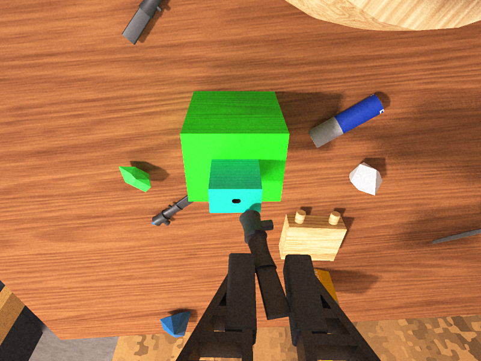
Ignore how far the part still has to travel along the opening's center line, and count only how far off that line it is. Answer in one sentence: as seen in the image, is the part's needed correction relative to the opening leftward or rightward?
Its needed correction is leftward.

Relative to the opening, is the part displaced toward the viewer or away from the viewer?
Away from the viewer

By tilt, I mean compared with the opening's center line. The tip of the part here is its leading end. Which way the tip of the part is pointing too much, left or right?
It points too much to the left.

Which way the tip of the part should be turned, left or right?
It should be turned to the right.
